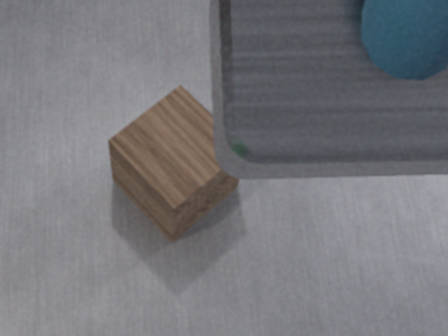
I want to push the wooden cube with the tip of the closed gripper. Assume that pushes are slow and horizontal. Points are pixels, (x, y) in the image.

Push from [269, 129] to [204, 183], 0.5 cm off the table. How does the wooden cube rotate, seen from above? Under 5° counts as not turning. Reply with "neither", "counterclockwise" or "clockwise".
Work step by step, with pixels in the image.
In the image, it goes mostly left.
The center of mass is at [176, 164]. Projected to the push's height, it's at [175, 179].
The push's line passes below the center of mass.
Pushing left, below the center of mass, turns it clockwise.
Answer: clockwise
